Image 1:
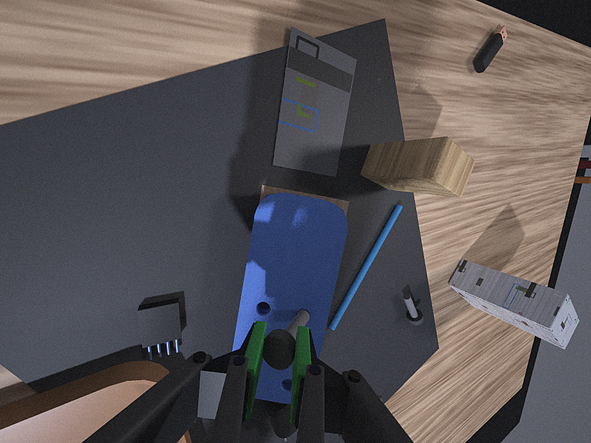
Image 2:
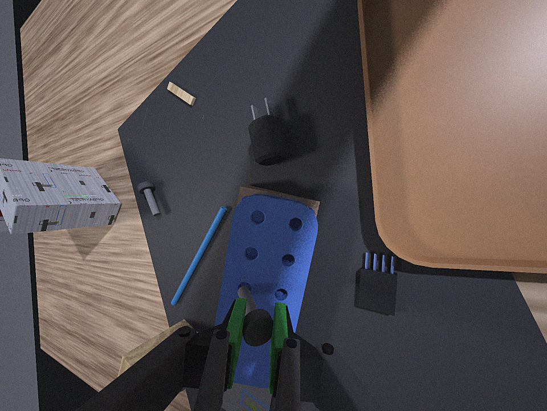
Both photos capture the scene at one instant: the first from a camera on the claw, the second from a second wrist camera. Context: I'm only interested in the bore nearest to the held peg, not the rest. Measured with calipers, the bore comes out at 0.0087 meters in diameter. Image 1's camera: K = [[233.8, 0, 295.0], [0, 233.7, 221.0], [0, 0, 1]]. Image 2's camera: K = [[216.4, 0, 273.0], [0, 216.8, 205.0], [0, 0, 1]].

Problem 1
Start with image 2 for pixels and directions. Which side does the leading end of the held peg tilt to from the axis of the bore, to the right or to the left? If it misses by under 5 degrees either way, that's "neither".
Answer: left
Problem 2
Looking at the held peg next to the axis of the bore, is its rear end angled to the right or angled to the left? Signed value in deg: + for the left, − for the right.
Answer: -21
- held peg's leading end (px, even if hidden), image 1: (304, 315)
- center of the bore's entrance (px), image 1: (302, 315)
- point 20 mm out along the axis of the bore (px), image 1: (302, 335)
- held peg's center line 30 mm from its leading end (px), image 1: (284, 342)
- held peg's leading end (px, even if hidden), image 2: (243, 291)
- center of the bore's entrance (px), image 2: (245, 288)
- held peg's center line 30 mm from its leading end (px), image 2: (254, 320)
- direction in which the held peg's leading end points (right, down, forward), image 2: [-0.35, -0.17, 0.92]
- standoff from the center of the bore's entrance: 1 mm
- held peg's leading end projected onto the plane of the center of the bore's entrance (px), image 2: (243, 289)
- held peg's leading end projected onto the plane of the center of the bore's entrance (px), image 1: (304, 314)
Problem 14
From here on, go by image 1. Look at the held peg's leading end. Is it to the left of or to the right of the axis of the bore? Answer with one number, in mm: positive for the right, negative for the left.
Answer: 1
